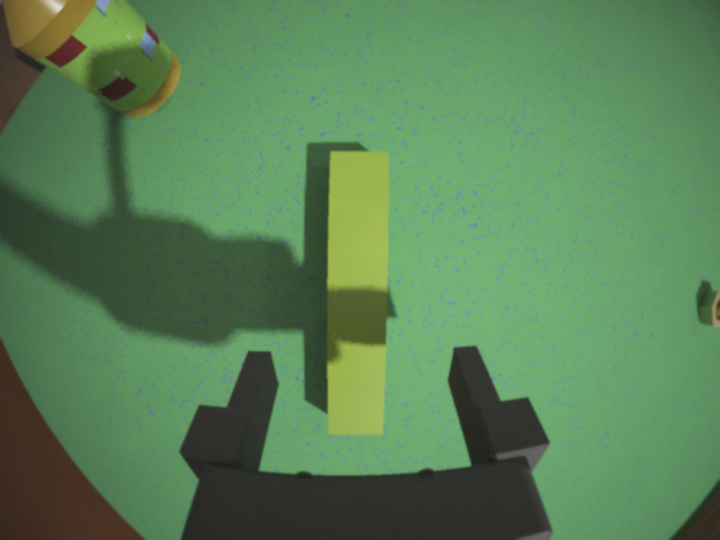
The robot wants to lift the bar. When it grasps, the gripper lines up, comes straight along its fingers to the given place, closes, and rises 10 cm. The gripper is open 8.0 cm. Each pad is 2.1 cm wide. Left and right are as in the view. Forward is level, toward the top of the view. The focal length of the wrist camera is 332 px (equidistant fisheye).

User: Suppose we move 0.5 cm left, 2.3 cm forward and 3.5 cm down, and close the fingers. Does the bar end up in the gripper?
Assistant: Yes.

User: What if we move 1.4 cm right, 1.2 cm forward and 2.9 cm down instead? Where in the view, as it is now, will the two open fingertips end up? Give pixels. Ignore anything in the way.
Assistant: [313, 329] and [461, 325]

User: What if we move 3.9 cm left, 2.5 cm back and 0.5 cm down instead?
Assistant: [210, 404] and [365, 410]

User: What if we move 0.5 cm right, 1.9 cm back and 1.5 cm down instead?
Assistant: [293, 393] and [448, 388]
